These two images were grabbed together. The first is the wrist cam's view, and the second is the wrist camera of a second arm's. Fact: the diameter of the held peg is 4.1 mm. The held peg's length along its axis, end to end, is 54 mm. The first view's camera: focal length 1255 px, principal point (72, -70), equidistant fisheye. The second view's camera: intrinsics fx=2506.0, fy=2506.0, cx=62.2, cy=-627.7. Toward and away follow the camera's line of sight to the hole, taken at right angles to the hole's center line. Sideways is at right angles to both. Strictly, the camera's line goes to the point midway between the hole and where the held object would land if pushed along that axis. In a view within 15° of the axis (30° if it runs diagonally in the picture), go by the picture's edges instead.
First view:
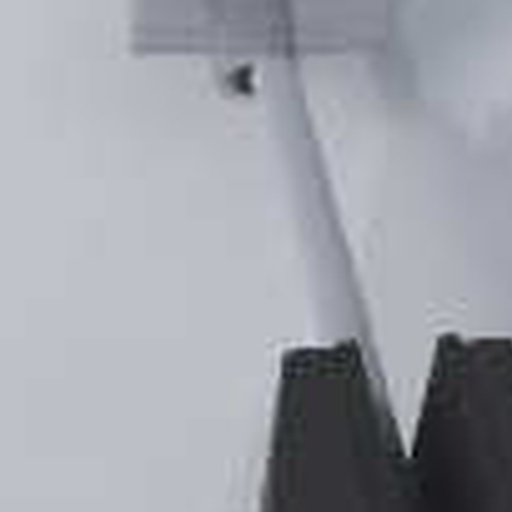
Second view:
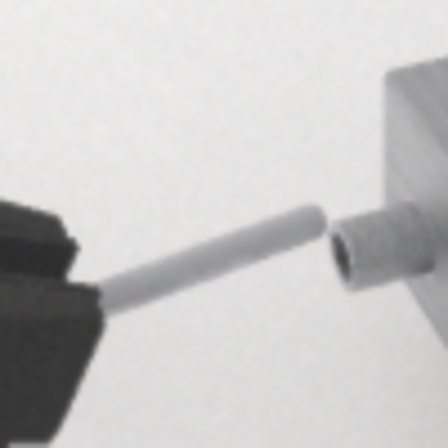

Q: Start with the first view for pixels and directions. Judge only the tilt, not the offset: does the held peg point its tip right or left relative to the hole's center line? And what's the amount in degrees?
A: left, 8°
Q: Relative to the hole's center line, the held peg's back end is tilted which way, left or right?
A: right
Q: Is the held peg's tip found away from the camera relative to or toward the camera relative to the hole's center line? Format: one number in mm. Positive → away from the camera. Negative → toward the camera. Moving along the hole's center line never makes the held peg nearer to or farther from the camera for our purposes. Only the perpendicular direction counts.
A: -6
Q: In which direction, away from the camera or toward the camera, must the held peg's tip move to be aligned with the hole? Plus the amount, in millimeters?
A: away, 6 mm
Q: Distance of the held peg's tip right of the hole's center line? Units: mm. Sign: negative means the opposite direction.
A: 1
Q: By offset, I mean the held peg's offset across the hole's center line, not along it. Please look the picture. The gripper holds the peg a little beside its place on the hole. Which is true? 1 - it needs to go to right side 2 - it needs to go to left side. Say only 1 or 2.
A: 2
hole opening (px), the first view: (257, 78)
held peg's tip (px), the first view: (269, 58)
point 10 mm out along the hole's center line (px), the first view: (268, 173)
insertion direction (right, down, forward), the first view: [-0.01, -0.76, 0.65]
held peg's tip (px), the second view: (324, 216)
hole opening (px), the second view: (341, 257)
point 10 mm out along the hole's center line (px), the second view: (258, 278)
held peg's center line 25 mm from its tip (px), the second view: (123, 292)
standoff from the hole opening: 2 mm
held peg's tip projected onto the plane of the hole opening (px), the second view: (341, 212)
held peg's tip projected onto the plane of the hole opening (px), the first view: (267, 39)
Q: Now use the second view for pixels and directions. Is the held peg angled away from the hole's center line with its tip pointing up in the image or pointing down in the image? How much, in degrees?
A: up, 6°
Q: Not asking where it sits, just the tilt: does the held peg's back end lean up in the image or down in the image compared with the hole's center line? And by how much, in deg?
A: down, 6°
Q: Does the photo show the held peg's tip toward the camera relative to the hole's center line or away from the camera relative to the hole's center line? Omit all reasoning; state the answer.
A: toward
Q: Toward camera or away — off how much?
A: 4 mm toward the camera.
